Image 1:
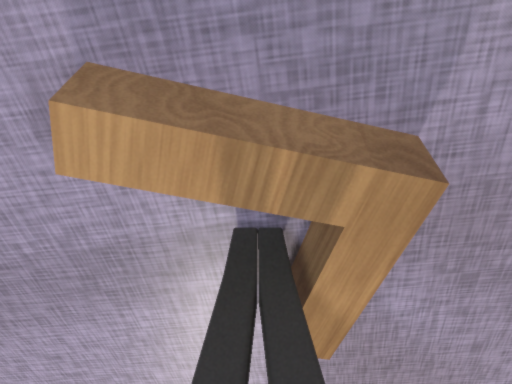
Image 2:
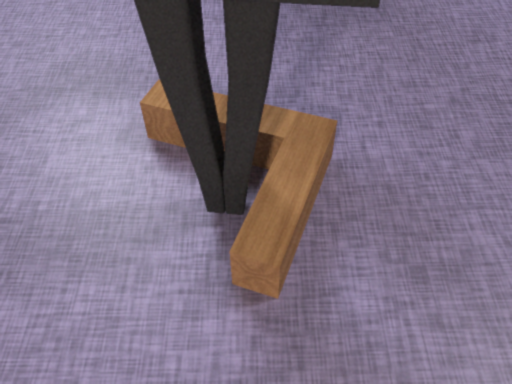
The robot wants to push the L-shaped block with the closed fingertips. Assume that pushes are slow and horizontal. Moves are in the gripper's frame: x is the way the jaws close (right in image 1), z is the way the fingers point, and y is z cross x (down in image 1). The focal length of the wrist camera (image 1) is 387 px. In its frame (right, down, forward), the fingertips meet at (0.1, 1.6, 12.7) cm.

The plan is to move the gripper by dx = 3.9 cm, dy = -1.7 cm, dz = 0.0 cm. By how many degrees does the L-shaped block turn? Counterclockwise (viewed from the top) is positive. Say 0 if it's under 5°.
27

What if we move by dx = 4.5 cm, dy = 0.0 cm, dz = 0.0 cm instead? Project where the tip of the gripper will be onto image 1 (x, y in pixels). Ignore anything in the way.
(396, 242)

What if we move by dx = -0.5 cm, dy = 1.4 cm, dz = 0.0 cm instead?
(243, 271)

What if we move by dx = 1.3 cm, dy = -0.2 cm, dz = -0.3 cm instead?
(300, 244)
